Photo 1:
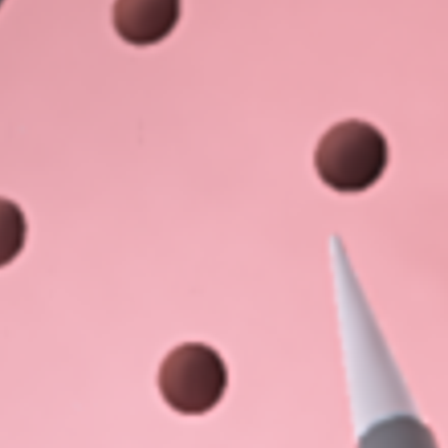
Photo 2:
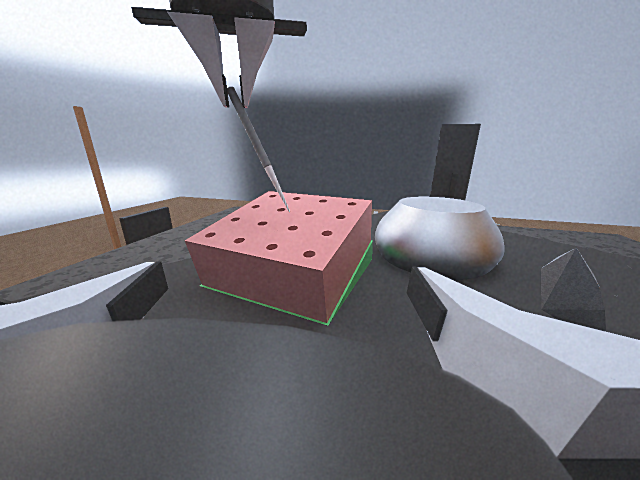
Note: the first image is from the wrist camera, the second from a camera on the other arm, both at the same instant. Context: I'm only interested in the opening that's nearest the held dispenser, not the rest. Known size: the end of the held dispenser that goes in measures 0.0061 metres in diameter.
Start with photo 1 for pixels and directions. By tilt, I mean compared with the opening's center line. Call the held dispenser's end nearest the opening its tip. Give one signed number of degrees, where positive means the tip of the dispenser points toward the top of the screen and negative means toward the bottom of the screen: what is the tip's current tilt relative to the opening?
27.5
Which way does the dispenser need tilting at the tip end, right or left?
Right
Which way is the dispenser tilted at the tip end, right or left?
Left
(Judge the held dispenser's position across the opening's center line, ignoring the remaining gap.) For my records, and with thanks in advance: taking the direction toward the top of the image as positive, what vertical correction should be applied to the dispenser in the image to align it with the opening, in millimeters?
+9.5 mm
